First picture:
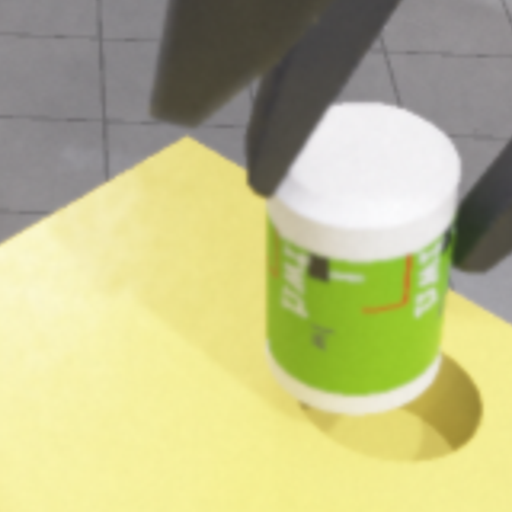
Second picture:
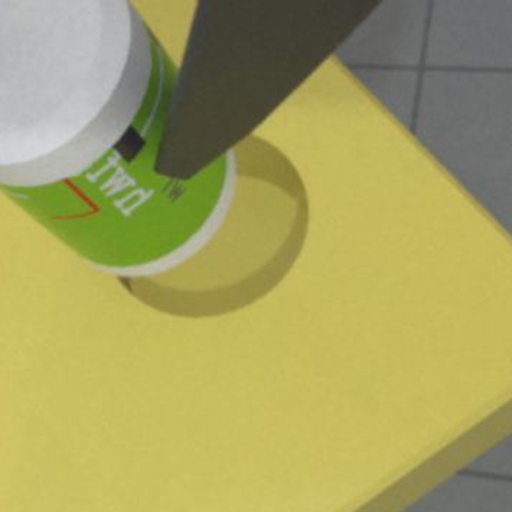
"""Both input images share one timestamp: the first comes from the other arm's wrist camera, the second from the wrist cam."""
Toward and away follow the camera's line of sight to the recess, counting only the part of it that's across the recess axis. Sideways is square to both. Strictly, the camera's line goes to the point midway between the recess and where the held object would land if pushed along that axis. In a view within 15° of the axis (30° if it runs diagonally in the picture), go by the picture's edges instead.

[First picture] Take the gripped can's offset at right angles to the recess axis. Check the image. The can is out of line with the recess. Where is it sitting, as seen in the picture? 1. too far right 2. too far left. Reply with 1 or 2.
2
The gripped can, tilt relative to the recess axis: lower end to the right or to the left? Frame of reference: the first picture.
right
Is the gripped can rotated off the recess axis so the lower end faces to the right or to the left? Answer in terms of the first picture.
right
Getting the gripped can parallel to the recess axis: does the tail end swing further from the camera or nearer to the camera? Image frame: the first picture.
further
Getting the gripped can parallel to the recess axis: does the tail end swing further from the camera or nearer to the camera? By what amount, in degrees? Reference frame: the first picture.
5 deg further
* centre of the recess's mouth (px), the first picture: [388, 393]
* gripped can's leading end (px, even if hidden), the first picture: [351, 361]
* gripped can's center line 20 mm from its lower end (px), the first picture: [357, 247]
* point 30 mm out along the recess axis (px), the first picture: [437, 214]
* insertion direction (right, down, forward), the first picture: [-0.05, 0.73, 0.69]
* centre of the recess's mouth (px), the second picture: [203, 220]
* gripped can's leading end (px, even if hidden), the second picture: [151, 194]
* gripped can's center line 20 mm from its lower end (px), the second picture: [79, 118]
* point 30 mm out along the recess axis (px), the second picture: [148, 94]
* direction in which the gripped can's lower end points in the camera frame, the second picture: [0.45, 0.28, 0.85]
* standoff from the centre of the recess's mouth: 5 mm
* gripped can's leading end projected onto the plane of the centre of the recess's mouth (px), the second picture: [159, 210]
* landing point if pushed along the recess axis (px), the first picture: [345, 387]
